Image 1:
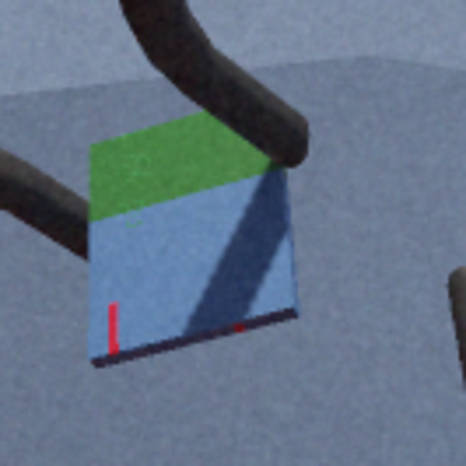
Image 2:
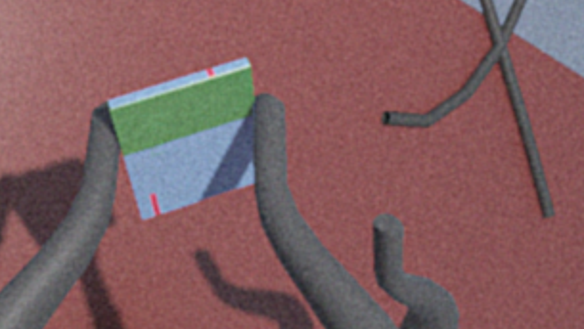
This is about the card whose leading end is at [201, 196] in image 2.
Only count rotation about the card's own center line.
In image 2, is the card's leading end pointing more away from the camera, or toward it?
away

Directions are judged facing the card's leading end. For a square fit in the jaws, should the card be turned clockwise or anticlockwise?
anticlockwise
